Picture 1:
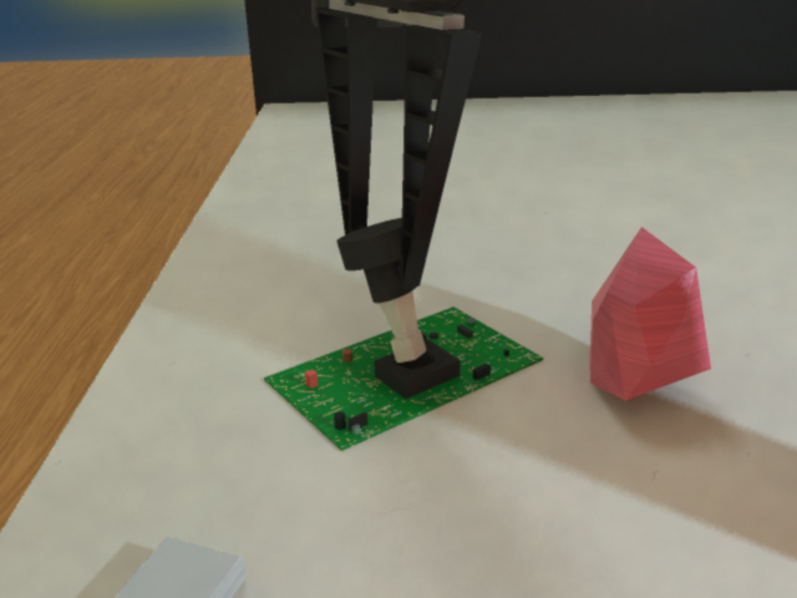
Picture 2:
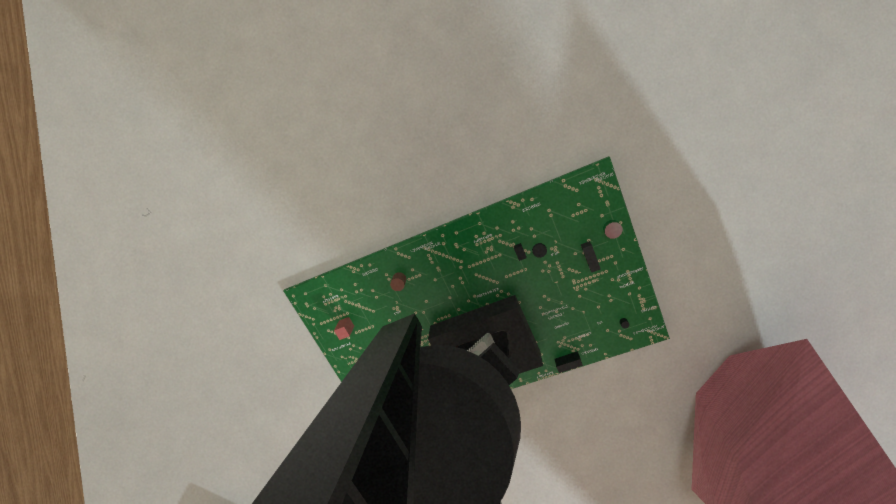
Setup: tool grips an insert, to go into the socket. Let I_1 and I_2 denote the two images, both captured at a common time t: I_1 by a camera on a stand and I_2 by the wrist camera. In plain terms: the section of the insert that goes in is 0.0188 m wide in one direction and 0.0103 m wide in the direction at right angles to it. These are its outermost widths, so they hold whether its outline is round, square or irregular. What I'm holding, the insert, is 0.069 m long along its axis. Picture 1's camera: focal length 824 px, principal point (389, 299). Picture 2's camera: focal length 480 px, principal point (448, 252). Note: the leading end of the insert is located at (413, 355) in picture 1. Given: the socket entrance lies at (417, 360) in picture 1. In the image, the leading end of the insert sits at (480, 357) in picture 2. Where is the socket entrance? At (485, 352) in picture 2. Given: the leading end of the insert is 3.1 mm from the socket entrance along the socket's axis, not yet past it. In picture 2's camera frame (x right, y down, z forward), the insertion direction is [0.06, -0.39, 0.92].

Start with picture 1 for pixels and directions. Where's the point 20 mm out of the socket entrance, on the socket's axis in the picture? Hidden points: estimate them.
(416, 327)
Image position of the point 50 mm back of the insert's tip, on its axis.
(386, 265)
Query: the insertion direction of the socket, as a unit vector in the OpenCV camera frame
[0.03, 0.89, 0.46]
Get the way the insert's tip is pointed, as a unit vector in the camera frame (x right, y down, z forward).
[0.28, 0.94, 0.22]
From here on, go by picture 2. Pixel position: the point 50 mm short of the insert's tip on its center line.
(445, 415)
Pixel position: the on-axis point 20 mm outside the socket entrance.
(486, 386)
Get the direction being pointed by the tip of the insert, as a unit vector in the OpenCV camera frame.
[0.26, -0.11, 0.96]
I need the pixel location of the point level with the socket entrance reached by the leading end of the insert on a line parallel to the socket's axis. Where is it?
(480, 352)
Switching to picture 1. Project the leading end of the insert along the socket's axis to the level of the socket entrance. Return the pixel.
(413, 360)
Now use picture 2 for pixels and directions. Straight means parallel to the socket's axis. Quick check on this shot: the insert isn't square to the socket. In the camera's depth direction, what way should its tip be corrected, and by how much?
Toward the camera, 17°
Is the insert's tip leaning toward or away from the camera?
It's leaning away from the camera.
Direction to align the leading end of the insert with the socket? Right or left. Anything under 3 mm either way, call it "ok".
ok
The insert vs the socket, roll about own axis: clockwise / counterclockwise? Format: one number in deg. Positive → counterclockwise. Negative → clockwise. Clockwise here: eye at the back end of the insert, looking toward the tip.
23
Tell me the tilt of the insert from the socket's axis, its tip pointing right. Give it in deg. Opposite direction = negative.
11
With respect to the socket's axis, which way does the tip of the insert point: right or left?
Right
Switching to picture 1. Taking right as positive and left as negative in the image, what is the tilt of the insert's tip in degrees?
15°
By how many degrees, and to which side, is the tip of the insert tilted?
15° to the right
